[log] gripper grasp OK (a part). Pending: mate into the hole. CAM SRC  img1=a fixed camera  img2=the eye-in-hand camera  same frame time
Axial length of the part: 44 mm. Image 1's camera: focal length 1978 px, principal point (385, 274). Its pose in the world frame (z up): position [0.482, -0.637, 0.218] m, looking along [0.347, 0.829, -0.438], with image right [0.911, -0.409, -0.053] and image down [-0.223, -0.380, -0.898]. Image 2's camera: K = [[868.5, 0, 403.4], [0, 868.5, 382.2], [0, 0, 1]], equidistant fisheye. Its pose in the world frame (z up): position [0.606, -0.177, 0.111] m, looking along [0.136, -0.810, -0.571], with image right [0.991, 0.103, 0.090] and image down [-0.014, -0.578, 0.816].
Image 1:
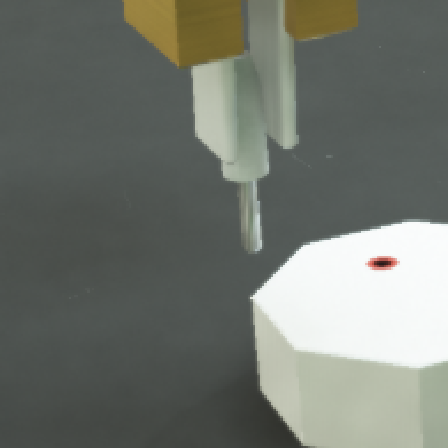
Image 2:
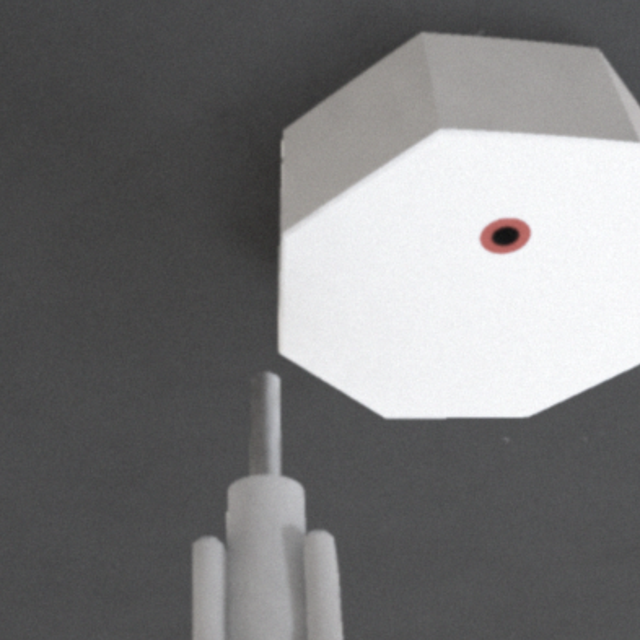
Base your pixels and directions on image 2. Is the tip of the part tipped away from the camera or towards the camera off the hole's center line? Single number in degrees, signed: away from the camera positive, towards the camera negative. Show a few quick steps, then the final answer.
Tip at (265, 377)
30 mm back along its center line: (267, 580)
If it were straight, that would be at (267, 580)
The difference has a component of 0.0 px away from the camera
At about 3.45 px/mm, that's 0.0 / 3.45 = 0.0 mm
Its tail end leans asin(0.0 / 30) = 0° that way
Answer: 0
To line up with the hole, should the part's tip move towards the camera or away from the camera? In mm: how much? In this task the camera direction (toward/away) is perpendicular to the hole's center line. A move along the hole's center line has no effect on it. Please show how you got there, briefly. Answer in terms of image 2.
Image 2: tip at (265, 377), hole at (505, 236)
Image 1: tip at (252, 249), hole at (382, 263)
Let g be the gap along the axis, d the offset away from image 2's camera, and s the offset to the right in image 2
s ≈ -35.7 mm
In image 2 it looks 11.2 mm out along the axis: 0.73 g + 0.67 d + 0.13 s = 11.2
In image 1 it looks 4.5 mm out along the axis: 0.9 g - 0.37 d + 0.23 s = 4.5
Solving: g = 16.5 mm, d = 5.7 mm
Answer: towards, 5.7 mm
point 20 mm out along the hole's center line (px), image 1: (377, 182)
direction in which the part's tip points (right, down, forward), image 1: [0.05, 0.90, 0.44]
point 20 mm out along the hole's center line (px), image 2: (530, 345)
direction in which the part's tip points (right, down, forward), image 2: [-0.09, -0.82, 0.57]
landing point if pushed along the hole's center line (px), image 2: (266, 288)
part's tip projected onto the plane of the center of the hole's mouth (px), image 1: (259, 318)
